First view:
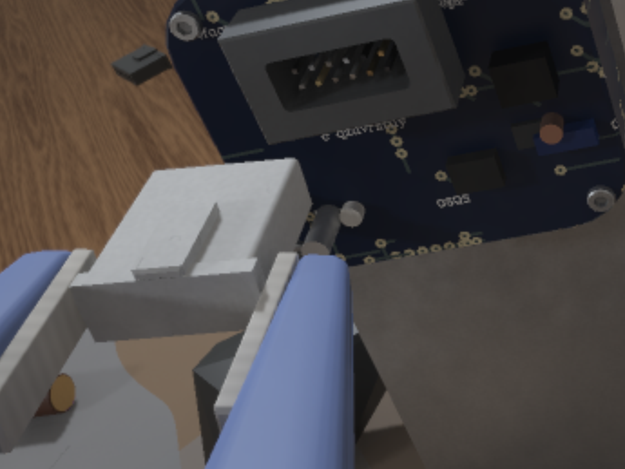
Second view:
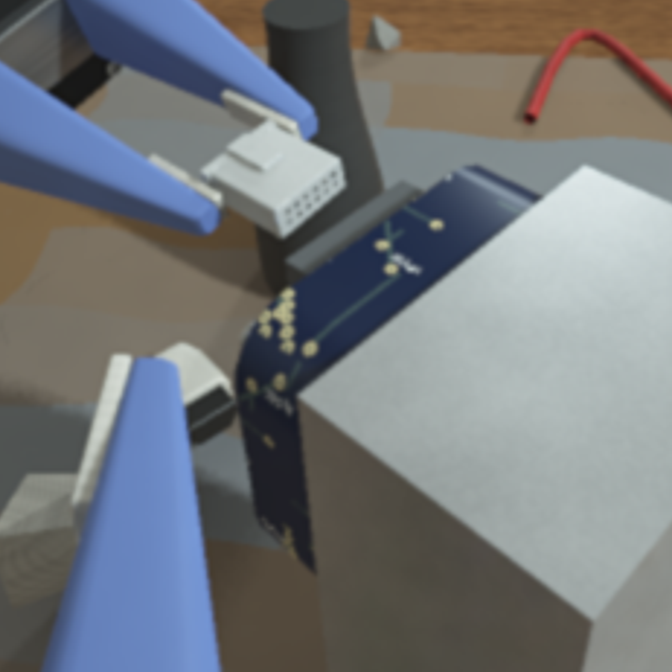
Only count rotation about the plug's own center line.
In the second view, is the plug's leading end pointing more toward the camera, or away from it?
Toward
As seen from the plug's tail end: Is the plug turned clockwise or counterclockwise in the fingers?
Counterclockwise
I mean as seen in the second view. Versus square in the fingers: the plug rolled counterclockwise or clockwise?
Clockwise
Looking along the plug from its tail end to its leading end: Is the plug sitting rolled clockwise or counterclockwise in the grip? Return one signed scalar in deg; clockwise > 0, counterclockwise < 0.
-7.5
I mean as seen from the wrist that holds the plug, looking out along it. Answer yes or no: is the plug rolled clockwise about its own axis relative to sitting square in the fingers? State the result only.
No
